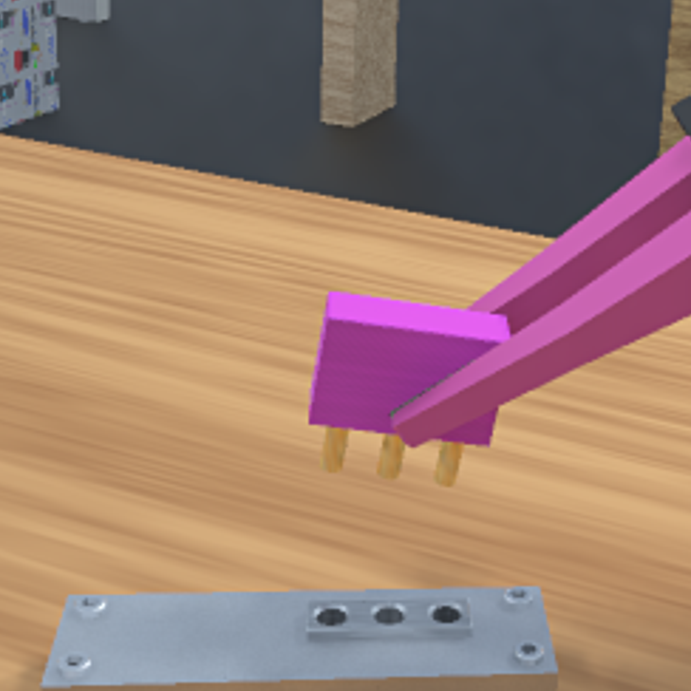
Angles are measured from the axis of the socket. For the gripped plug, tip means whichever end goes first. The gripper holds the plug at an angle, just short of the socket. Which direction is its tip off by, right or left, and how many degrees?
Left, 8 degrees
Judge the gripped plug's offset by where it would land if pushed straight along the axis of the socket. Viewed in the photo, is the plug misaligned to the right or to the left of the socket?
Left
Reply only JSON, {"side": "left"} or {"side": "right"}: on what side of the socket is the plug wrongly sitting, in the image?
{"side": "left"}
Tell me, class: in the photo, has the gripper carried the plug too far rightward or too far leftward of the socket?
It has carried it too far leftward.
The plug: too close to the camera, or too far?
Too far
